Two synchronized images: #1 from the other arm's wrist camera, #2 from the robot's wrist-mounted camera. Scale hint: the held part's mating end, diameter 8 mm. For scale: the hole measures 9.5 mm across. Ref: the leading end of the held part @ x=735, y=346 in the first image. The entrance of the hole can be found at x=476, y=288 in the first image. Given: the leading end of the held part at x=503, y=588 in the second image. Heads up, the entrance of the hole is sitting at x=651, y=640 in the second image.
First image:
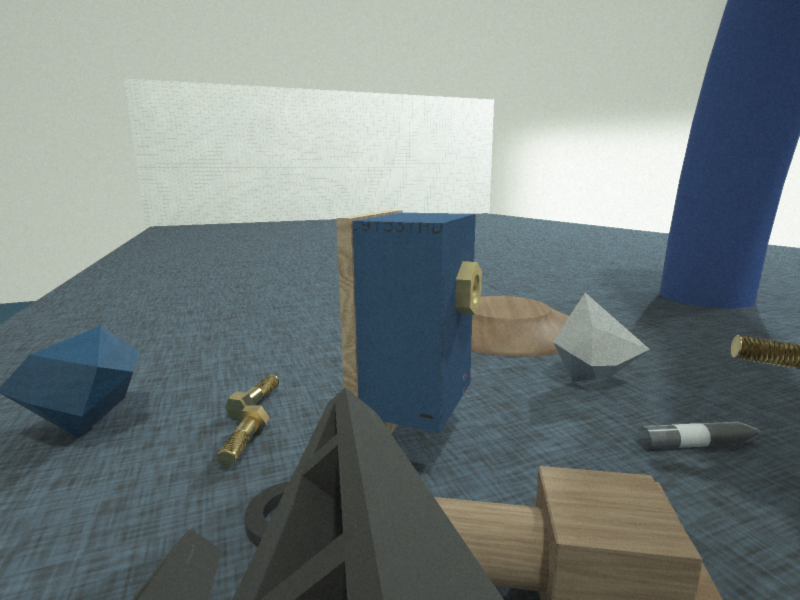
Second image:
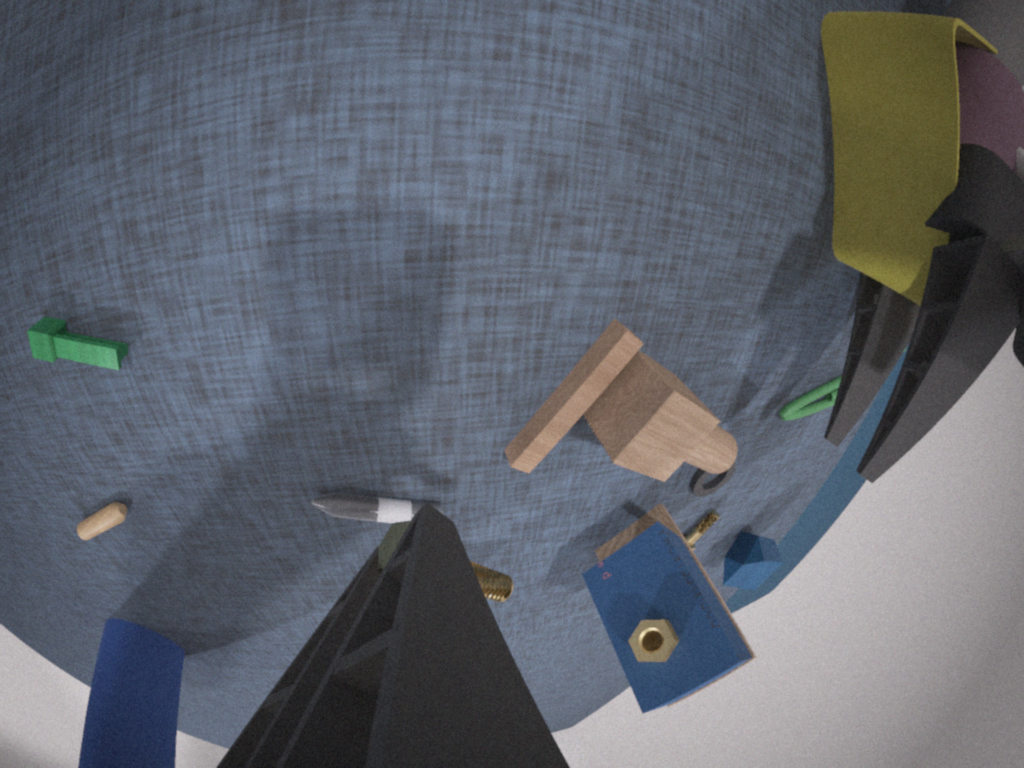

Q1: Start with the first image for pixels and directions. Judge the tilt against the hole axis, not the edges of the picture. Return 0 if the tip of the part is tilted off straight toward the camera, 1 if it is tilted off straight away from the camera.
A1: 0
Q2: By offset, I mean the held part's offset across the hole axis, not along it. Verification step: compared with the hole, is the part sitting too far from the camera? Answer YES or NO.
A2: YES
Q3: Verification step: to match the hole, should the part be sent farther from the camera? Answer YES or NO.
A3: NO
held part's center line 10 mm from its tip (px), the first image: x=772, y=352
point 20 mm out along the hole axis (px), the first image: x=529, y=293
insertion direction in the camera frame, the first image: [-0.92, -0.09, 0.38]
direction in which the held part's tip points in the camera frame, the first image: [-0.93, -0.15, 0.33]
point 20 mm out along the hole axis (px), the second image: x=631, y=639
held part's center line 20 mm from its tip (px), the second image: x=443, y=567
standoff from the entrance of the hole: 85.6 mm
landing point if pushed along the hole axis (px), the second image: x=636, y=617
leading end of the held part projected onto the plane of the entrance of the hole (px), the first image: x=476, y=319
